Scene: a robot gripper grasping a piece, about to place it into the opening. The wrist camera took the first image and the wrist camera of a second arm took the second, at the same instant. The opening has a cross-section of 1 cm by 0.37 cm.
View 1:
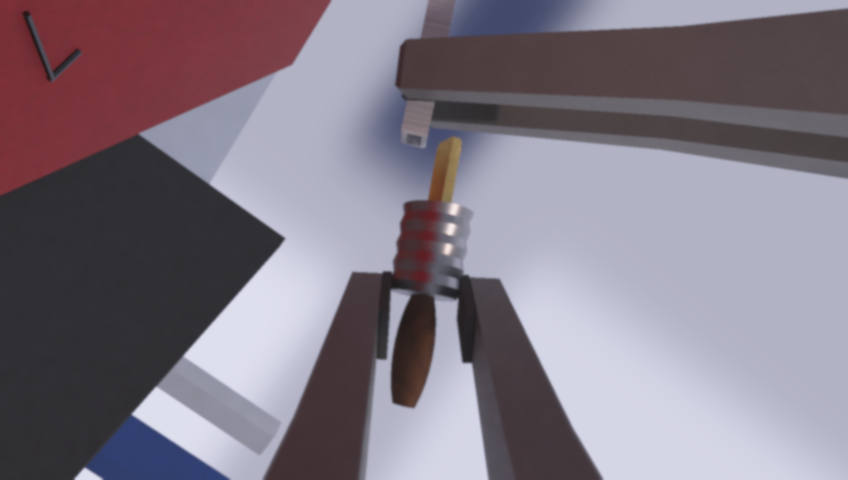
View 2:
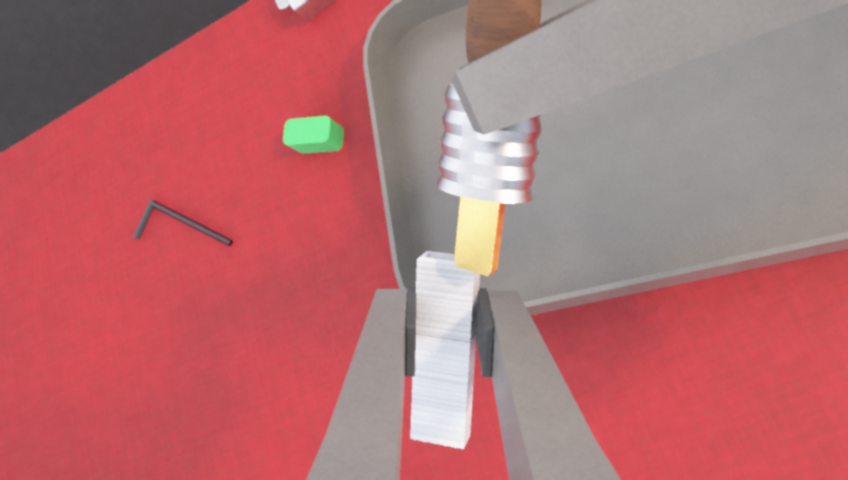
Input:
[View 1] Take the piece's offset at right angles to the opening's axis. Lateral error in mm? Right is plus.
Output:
8.3 mm

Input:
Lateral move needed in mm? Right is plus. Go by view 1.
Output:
-8.3 mm

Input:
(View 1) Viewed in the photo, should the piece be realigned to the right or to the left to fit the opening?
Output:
Left

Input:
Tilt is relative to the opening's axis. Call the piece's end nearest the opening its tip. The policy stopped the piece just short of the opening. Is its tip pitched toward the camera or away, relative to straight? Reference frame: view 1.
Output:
Its tip is pitched away from the camera.

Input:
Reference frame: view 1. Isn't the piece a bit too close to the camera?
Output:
Yes

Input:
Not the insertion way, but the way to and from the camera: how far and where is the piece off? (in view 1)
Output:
7.4 mm too close to the camera

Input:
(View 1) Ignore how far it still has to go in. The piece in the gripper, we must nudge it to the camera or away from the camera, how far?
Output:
Away from the camera, 7.4 mm.
